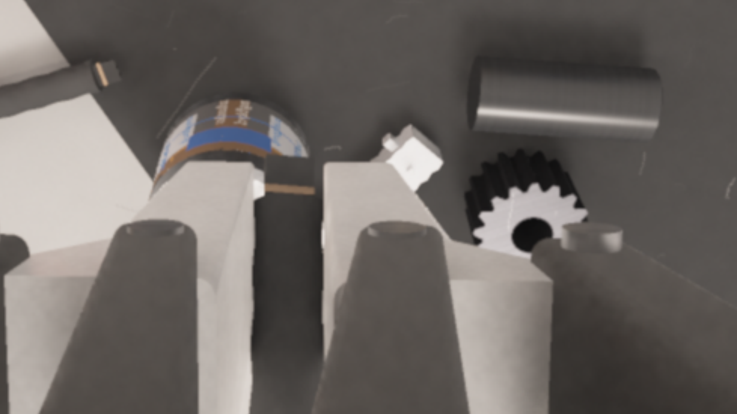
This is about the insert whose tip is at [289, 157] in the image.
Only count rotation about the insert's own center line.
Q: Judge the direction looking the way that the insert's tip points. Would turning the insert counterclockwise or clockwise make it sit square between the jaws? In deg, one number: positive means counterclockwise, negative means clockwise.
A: 12
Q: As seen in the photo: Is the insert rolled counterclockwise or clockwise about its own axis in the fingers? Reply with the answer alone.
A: clockwise
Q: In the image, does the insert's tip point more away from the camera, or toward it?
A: away
